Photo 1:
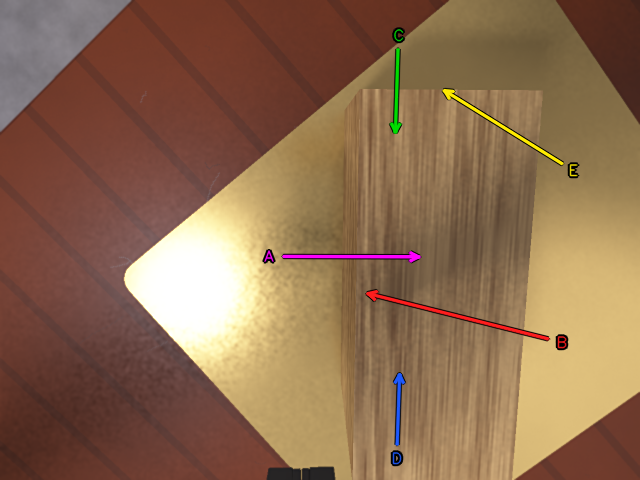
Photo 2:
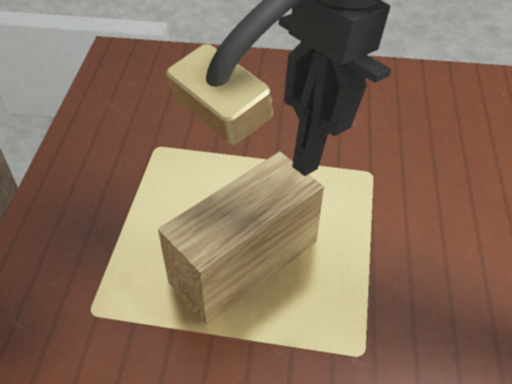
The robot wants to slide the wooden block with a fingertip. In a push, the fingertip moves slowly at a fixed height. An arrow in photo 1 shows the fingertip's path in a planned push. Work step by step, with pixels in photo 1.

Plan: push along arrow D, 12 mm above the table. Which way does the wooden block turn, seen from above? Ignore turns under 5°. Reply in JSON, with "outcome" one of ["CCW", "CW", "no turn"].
Center of mass: (416, 271)
Path: (397, 444) to (399, 374)
The line of the push goes through the center of mass.
That leaves almost no lever to turn it.
Answer: {"outcome": "no turn"}
